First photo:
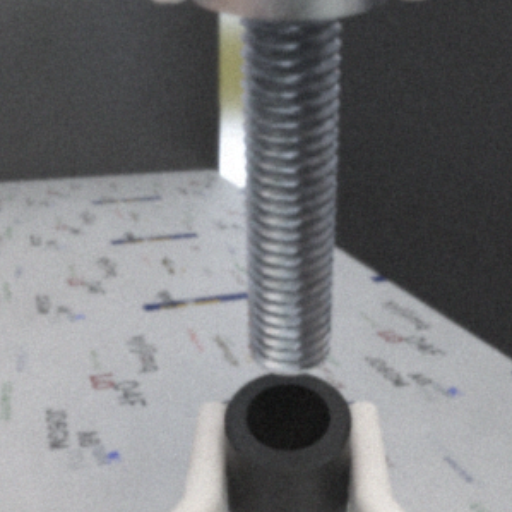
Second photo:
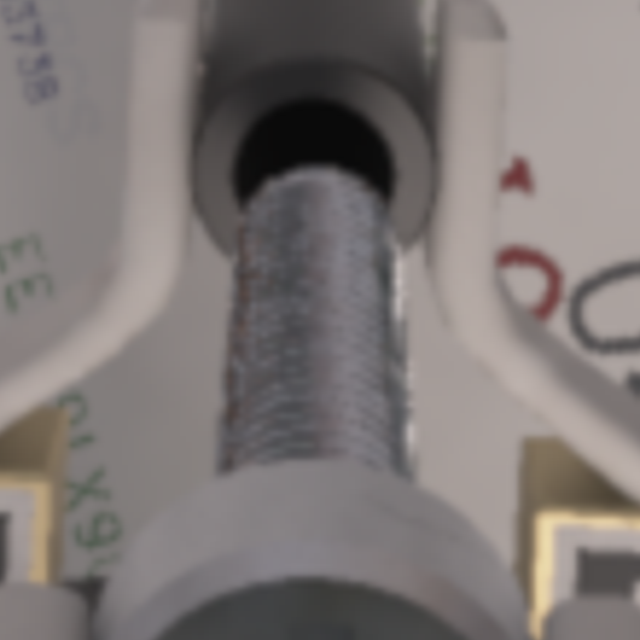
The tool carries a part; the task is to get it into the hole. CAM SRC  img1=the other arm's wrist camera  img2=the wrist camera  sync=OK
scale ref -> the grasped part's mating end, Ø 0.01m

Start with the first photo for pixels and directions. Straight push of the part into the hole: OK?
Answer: Yes. It's lined up and straight, so push it straight in.
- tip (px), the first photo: (289, 347)
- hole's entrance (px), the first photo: (287, 415)
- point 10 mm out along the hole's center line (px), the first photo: (287, 353)
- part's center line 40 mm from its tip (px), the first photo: (290, 24)
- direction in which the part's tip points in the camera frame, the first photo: [0.00, 0.91, 0.41]
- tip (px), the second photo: (317, 245)
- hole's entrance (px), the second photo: (314, 175)
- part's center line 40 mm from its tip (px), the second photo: (313, 622)
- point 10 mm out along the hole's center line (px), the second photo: (313, 239)
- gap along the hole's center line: 11 mm
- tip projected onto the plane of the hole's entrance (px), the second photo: (317, 175)
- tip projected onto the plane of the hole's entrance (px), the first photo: (289, 415)
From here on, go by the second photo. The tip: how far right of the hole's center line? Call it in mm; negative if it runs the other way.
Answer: 0
